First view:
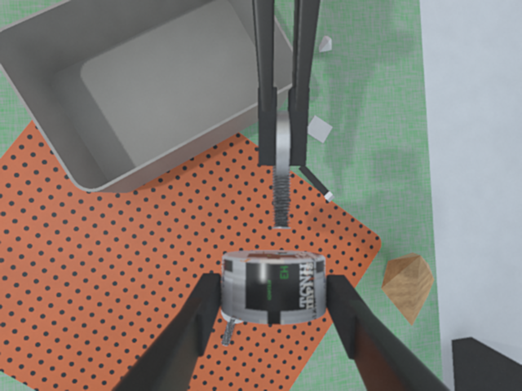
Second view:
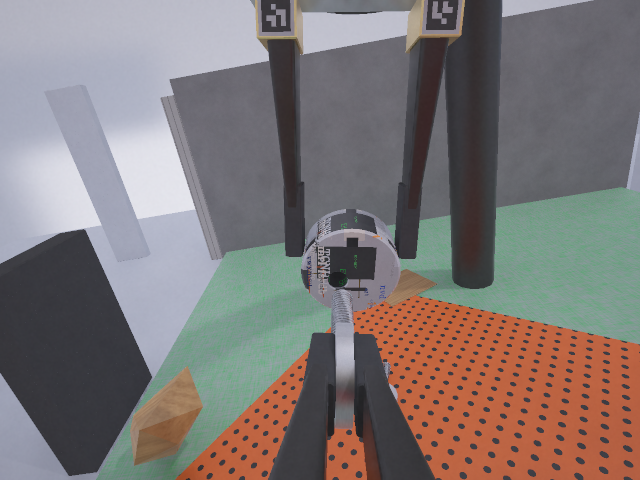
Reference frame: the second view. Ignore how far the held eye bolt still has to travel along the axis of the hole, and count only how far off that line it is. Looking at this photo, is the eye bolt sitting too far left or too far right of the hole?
It's sitting too far right.
